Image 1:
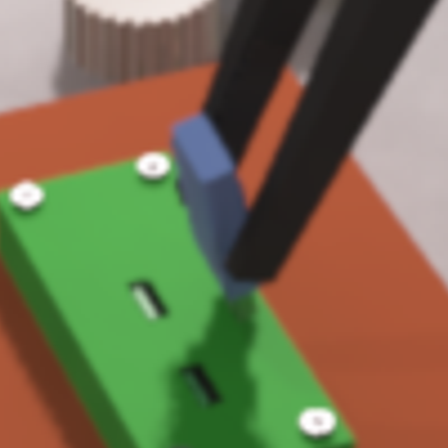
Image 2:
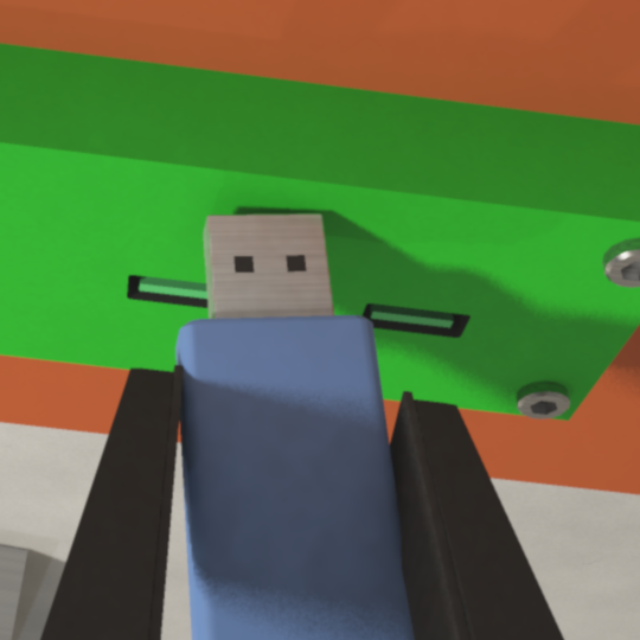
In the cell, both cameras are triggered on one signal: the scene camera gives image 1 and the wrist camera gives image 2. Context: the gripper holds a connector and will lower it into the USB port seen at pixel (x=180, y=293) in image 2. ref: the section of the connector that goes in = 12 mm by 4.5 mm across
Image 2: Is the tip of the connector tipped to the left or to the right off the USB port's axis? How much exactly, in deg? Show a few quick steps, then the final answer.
Tip at (262, 222)
30 mm back along its center line: (289, 514)
If it were straight, that would be at (248, 486)
The difference has a component of 48.6 px to the right
At about 11.21 px/mm, that's 48.6 / 11.21 = 4.3 mm
Its back end leans asin(4.3 / 30) = 8° that way, so its tip points to the left
Answer: 8 deg left
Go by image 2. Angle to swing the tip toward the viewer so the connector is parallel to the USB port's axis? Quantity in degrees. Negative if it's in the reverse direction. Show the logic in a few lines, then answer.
If it were straight, the connector would be seen about 50° from end-on
It's seen about 64° from end-on
Its back end leans 64 - 50 = 14° away from the viewer, so its tip points toward the viewer
Answer: -14
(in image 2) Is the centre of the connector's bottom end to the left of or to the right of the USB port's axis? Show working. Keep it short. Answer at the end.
Tip at (262, 222), USB port at (180, 293)
Gap along the axis ≈ 1.5 mm
Pushed straight in, it lands at (262, 211)
Its miss has a component of 75.1 px to the right
Scale that way ≈ 9.06 px/mm
Offset = 75.1 / 9.06 = 8.3 mm
Answer: right
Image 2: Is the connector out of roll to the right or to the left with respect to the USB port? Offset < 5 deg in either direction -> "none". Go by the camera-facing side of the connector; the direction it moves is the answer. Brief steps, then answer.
Across its tip, its midline runs from (204, 223) to (318, 221)
Matched to the USB port, that would run from (204, 223) to (318, 222)
So it's rolled about 0°
Answer: none
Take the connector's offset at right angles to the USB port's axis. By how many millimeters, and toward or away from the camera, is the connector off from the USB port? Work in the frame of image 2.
15.5 mm toward the camera.
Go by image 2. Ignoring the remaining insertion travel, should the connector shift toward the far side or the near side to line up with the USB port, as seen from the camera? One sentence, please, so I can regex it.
It should shift toward the far side.
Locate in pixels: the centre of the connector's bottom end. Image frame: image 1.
(236, 297)
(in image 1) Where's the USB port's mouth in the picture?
(149, 299)
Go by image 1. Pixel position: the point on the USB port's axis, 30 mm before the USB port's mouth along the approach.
(149, 181)
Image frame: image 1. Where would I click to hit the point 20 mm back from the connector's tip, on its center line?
(222, 237)
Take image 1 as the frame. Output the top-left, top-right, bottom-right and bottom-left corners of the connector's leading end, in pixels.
(214, 280), (234, 271), (259, 314), (238, 323)
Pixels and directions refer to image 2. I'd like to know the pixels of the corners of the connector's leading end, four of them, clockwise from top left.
(206, 213), (322, 212), (314, 231), (202, 233)
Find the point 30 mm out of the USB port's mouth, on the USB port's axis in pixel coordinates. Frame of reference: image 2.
(153, 536)
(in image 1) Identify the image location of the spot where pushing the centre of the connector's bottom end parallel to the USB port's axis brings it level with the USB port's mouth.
(236, 303)
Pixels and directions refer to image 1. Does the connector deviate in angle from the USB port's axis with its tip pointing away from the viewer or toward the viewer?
away
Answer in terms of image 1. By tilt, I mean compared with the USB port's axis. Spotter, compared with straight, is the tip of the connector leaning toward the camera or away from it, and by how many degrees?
Away from the camera, 14°
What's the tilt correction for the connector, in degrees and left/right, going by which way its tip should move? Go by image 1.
9° left
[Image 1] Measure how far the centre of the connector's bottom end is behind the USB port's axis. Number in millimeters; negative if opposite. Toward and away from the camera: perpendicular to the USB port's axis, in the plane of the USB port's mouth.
-0.7
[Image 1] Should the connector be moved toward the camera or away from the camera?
away from the camera
